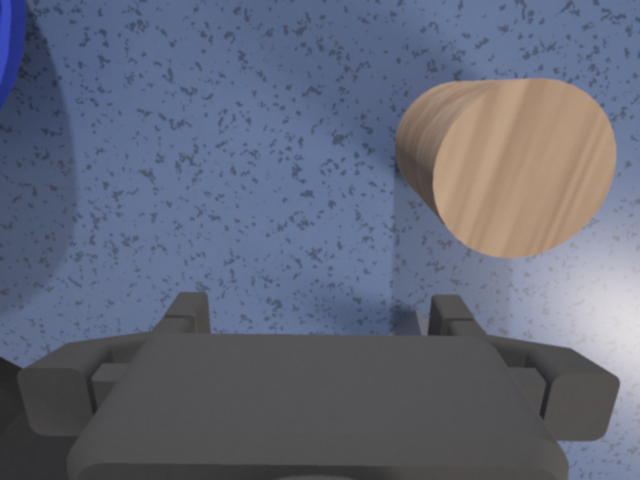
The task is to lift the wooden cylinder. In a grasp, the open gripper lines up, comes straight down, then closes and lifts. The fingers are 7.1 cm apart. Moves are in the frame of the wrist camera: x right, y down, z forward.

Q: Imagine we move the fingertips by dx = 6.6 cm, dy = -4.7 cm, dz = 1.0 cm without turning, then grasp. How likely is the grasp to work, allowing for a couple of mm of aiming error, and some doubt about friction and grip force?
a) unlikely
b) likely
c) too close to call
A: b
